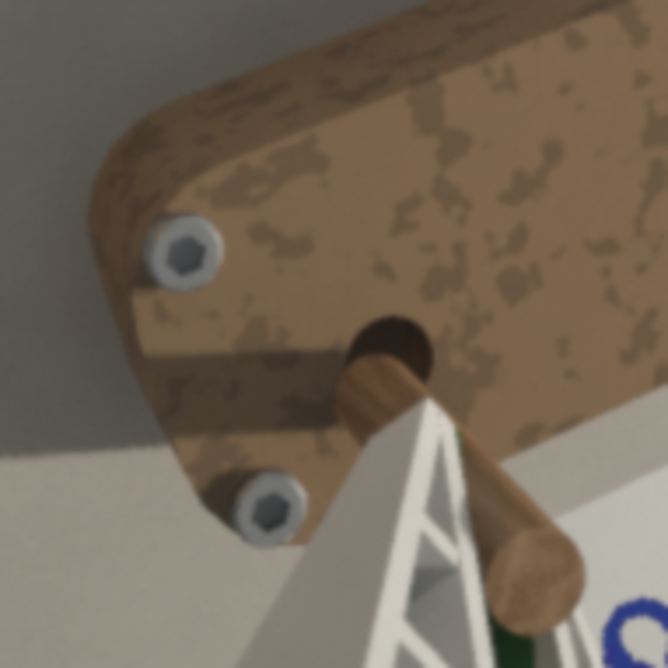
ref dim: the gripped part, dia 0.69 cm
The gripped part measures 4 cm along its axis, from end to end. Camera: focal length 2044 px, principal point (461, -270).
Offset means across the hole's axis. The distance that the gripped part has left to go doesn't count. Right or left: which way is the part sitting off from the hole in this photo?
left
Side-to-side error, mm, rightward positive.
-2.0 mm
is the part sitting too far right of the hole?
no
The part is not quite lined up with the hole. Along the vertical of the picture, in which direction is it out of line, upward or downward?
Downward
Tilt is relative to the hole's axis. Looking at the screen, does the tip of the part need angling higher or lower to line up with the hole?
Higher
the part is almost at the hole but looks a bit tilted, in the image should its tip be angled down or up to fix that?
its tip should be angled up.
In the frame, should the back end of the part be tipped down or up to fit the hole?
down
